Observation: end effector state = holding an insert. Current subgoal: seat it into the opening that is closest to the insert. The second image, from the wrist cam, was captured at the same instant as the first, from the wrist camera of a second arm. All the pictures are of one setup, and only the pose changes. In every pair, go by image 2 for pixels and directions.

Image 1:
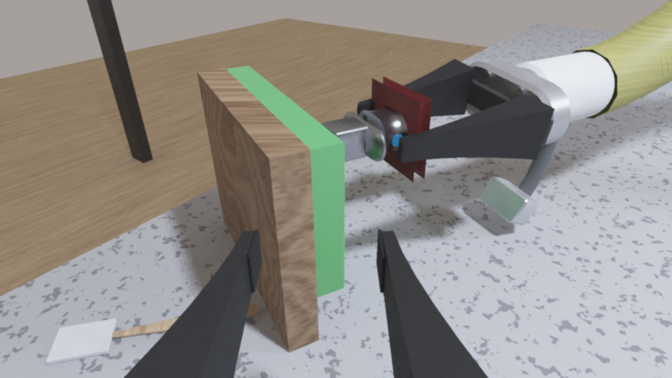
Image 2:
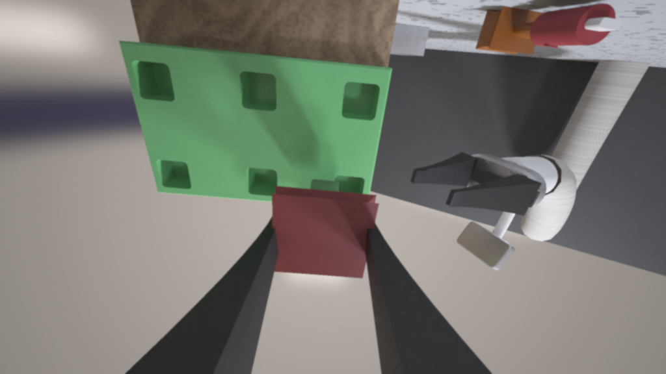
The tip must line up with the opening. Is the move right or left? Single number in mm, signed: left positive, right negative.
-19

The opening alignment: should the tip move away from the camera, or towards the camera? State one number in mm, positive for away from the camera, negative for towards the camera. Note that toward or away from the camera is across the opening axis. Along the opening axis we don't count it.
2

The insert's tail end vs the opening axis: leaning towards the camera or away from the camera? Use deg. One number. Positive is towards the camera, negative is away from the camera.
0
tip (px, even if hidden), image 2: x=324, y=192
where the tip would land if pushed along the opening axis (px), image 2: x=325, y=188
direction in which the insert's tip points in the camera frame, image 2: [0.00, -0.46, 0.89]

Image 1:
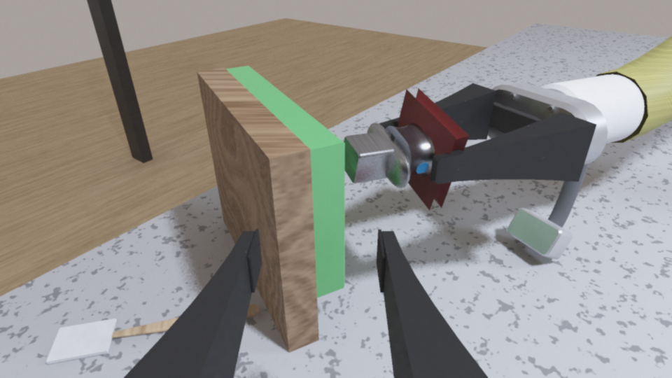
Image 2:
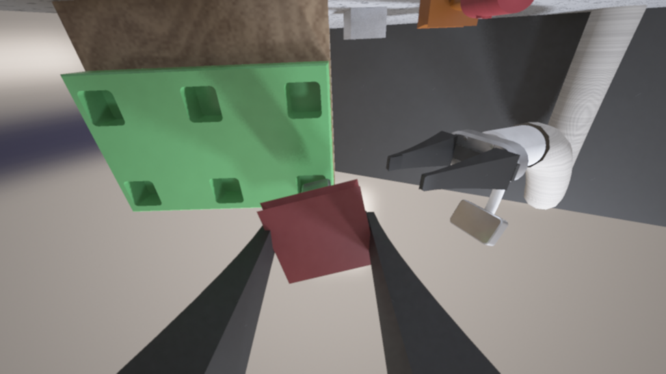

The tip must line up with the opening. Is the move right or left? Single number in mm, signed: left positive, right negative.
6

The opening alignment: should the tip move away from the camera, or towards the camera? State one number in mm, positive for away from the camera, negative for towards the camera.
1

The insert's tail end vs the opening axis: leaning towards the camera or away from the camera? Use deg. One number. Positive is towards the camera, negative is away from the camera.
4
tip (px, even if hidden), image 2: x=319, y=193
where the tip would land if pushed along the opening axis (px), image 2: x=319, y=187
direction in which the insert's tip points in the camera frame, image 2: [-0.07, -0.44, 0.89]

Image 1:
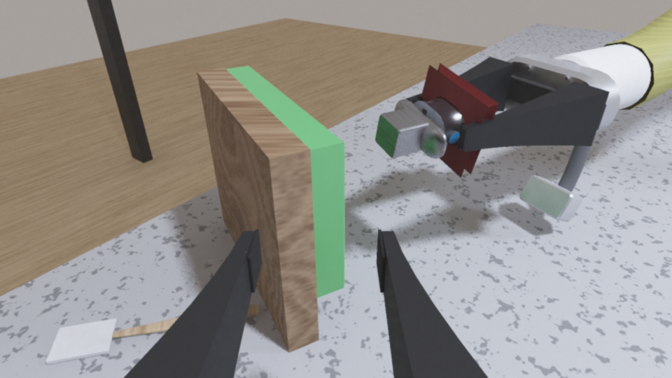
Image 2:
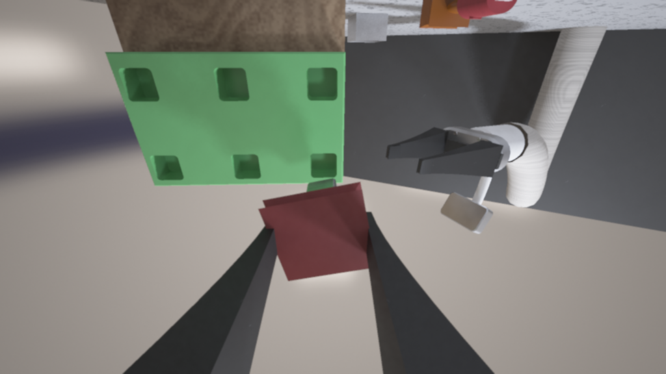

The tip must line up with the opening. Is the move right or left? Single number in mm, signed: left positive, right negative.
0

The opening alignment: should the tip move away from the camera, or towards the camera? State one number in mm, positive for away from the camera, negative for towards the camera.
-6

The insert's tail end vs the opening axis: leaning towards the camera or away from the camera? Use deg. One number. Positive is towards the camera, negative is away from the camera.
0
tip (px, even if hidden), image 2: x=324, y=192
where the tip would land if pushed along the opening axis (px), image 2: x=323, y=172
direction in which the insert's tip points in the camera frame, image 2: [0.00, -0.46, 0.89]

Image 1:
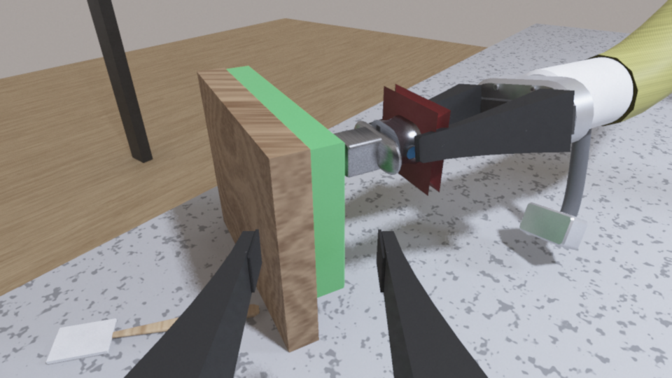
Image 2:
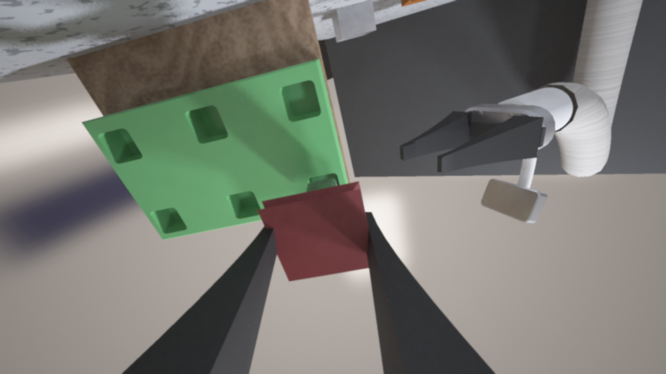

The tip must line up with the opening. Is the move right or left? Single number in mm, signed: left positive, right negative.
-1

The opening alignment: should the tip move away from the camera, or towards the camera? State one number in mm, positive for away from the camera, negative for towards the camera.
0

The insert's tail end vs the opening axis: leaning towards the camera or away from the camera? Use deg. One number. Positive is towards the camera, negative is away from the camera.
0
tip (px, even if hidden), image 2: x=324, y=192
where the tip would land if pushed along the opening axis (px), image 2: x=324, y=188
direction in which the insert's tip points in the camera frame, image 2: [0.01, -0.46, 0.89]

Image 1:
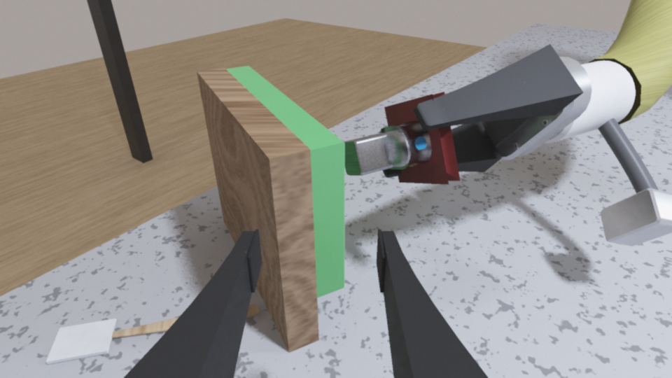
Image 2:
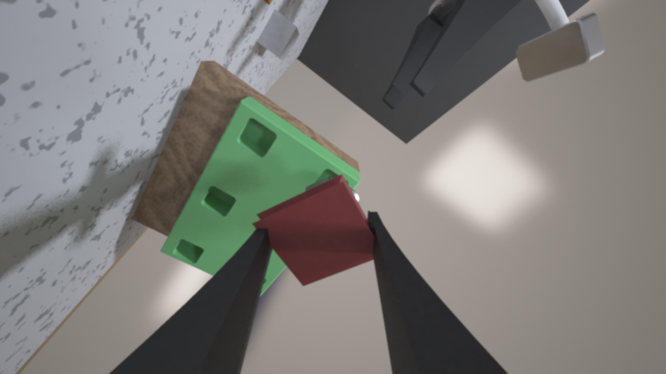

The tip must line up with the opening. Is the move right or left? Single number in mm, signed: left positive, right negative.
-5

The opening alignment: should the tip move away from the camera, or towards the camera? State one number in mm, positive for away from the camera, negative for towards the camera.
1

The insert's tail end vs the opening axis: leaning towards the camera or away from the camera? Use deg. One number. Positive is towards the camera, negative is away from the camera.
0
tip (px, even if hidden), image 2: x=324, y=192
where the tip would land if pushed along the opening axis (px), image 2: x=324, y=184
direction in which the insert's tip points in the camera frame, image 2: [0.00, -0.46, 0.89]

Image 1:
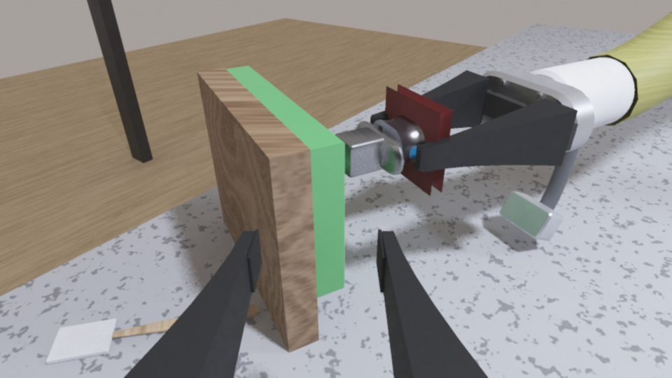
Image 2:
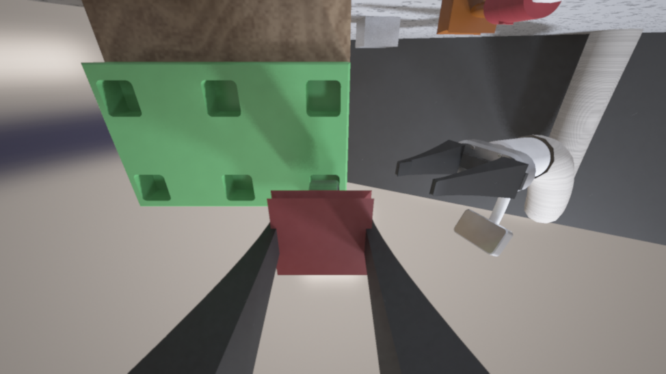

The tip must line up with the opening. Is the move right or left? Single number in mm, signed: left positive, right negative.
0

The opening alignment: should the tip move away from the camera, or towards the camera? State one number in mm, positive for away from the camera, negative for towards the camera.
0

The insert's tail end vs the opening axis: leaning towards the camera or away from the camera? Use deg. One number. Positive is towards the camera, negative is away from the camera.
0
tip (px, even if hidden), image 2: x=324, y=192
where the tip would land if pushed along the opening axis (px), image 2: x=324, y=188
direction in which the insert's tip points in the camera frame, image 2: [0.00, -0.46, 0.89]
